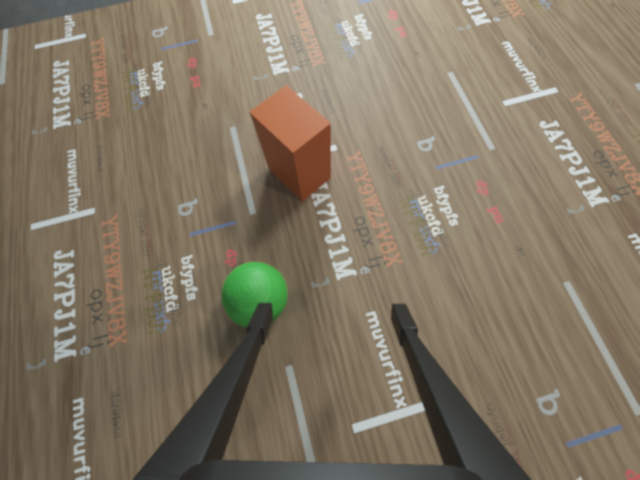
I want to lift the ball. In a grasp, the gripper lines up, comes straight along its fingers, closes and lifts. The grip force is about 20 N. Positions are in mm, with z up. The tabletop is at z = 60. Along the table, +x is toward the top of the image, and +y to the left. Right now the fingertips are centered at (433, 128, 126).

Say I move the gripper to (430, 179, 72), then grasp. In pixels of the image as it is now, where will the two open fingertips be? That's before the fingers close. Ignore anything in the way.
(212, 325) and (303, 326)

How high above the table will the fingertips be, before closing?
12 mm

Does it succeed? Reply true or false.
false
